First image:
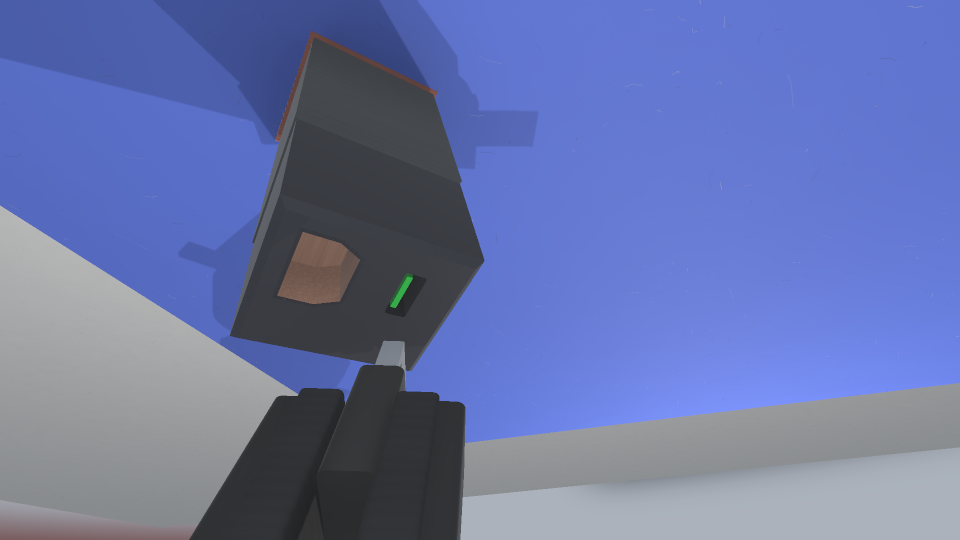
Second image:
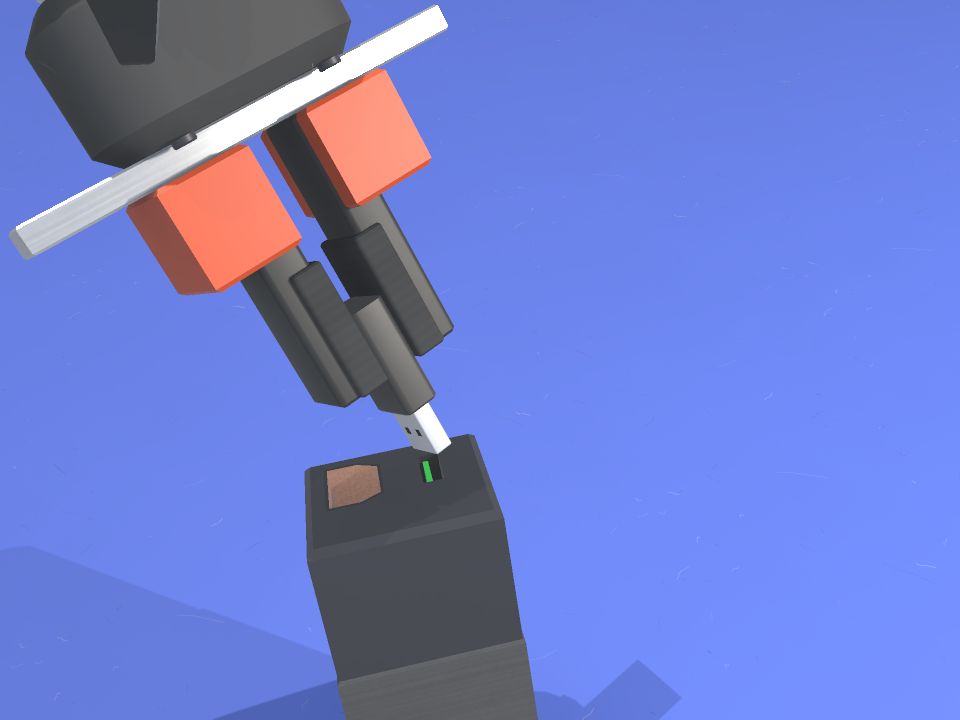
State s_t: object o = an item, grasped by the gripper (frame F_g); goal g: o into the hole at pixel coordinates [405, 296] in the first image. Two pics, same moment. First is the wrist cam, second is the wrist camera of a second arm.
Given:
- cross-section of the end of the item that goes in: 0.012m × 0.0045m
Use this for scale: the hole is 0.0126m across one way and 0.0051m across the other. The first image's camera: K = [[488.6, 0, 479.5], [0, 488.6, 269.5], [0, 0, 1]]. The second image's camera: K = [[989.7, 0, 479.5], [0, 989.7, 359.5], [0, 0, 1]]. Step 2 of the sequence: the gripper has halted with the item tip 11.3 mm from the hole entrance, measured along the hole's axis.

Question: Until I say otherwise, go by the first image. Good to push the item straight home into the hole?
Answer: Not yet. Tilt the item's tail end 12° right and 16° farther from the camera, pivoting on its tip. Twist it 26° clockwise, as seen from its tail end. Shift the item 4 mm right and 9 mm closer to the camera. Then guide it straight in.
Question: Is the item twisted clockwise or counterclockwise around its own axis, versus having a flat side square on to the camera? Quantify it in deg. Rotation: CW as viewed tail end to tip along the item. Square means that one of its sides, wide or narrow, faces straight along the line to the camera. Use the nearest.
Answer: 16° counterclockwise
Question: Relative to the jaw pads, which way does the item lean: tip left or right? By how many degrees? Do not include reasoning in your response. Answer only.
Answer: 0°
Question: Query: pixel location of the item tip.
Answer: (395, 363)
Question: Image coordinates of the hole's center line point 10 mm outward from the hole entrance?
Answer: (409, 328)
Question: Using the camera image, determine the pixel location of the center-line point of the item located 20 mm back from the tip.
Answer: (375, 428)
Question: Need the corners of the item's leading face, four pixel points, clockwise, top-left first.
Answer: (383, 340), (404, 340), (406, 386), (386, 386)
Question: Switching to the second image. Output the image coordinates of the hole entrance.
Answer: (430, 467)
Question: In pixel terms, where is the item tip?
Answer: (432, 446)
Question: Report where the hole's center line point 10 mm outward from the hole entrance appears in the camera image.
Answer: (423, 432)
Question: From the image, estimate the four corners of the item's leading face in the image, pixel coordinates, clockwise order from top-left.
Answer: (413, 449), (427, 438), (452, 443), (437, 455)
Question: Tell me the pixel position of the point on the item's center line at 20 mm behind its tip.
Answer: (390, 373)
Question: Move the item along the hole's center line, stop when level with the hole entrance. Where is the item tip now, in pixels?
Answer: (440, 487)
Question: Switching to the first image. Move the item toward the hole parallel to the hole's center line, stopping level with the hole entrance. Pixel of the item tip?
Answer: (392, 326)
